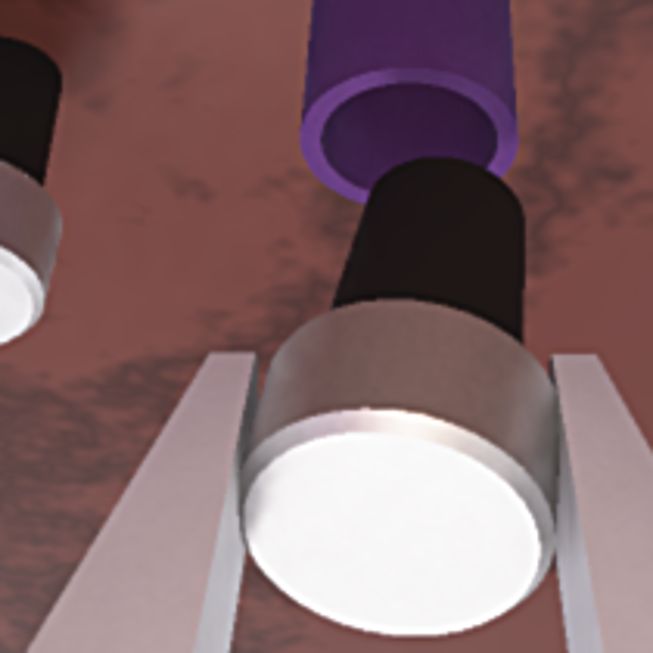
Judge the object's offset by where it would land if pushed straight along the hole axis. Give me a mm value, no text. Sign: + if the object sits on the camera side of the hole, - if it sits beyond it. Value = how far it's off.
1.9

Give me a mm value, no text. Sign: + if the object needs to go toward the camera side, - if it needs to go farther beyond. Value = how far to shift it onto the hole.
-1.9

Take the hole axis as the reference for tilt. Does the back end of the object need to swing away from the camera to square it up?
Yes

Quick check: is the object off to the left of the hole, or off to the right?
It's off to the right.

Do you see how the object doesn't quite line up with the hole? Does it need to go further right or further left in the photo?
It needs to go further left.

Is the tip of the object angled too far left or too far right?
Too far right

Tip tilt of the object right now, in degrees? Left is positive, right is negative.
-7°

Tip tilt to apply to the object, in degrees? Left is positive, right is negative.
+7°
